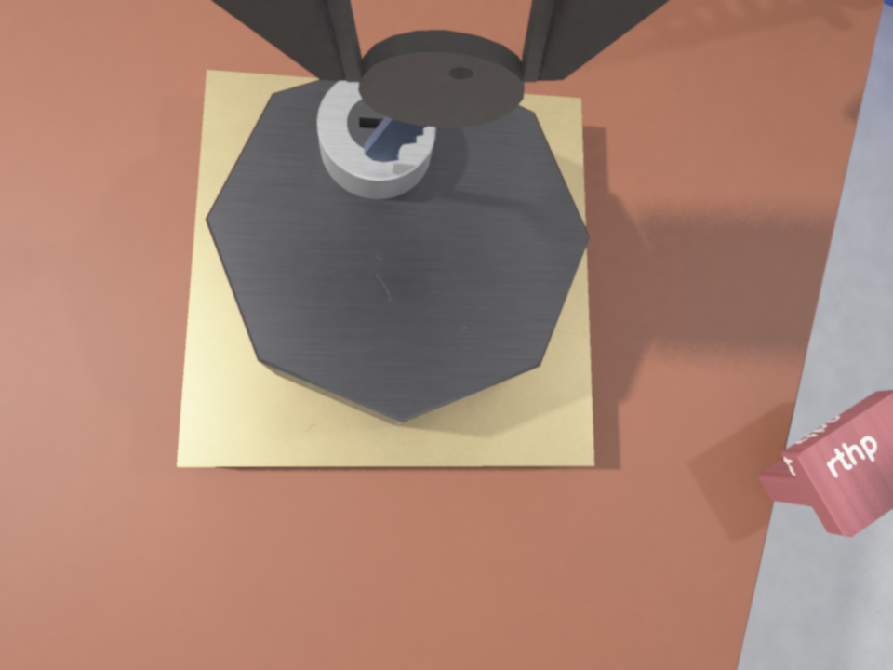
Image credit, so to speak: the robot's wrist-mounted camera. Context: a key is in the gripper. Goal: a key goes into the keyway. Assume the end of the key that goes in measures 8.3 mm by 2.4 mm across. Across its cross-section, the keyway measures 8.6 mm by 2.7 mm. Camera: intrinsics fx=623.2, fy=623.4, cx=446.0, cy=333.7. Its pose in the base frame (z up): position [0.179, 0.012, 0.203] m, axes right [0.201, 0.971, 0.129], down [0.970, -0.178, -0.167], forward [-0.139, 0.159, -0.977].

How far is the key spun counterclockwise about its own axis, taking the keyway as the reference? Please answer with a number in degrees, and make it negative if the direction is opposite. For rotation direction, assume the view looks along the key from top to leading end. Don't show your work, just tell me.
0.0
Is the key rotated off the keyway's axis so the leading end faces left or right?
Left
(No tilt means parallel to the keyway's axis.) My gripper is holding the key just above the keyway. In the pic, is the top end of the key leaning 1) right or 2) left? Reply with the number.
1
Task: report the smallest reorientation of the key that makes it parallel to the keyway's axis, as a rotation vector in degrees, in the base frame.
[13, -9, 0]
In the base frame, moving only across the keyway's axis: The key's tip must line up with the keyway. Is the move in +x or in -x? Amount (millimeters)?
-x, 10.5 mm
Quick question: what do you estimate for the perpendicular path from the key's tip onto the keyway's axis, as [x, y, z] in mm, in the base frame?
[-10.5, 1.7, 0.0]
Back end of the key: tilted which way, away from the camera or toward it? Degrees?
Toward the camera, 5.7°
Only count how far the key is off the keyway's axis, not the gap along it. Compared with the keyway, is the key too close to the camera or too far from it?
Too close
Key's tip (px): [378, 156]
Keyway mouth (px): [377, 123]
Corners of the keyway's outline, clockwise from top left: [359, 117], [395, 119], [395, 130], [358, 127]
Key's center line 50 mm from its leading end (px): [470, 52]
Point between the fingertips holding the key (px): [441, 70]
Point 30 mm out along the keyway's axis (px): [380, 45]
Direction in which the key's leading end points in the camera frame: [-0.38, 0.05, 0.92]
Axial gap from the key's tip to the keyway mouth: 5.1 mm
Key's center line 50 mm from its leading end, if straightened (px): [386, 5]
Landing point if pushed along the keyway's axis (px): [378, 166]
